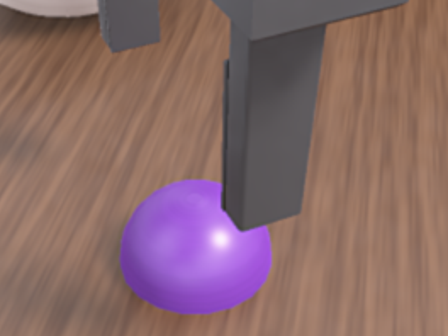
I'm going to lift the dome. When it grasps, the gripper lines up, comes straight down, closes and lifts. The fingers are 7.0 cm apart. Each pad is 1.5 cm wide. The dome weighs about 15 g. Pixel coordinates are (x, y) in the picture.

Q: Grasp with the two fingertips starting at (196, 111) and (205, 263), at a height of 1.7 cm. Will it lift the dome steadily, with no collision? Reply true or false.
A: false
